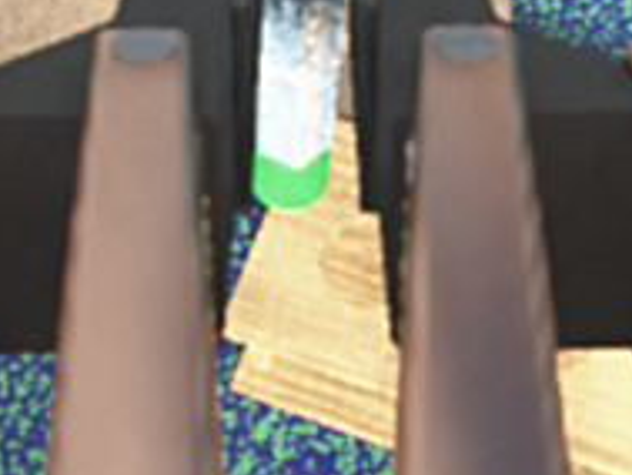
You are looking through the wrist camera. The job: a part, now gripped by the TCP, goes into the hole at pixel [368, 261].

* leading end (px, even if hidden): [290, 181]
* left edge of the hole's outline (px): [319, 264]
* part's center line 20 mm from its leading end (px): [296, 84]
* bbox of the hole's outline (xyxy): [319, 215, 418, 309]
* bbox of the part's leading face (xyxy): [261, 155, 320, 207]
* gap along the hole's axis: 0.0337 m

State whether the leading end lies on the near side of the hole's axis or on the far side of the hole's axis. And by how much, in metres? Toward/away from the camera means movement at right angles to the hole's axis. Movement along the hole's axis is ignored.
0.0046 m to the near side

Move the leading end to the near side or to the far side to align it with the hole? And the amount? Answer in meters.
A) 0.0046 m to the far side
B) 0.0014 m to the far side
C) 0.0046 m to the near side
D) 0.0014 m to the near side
A

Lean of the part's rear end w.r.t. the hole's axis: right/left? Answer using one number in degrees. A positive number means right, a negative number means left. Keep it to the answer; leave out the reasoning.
4.5

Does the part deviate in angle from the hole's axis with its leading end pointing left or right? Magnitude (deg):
4.5° left

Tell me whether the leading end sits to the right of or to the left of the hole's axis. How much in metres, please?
0.0092 m left

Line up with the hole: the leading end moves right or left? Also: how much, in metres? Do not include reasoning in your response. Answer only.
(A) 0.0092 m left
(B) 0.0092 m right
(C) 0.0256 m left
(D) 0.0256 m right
B
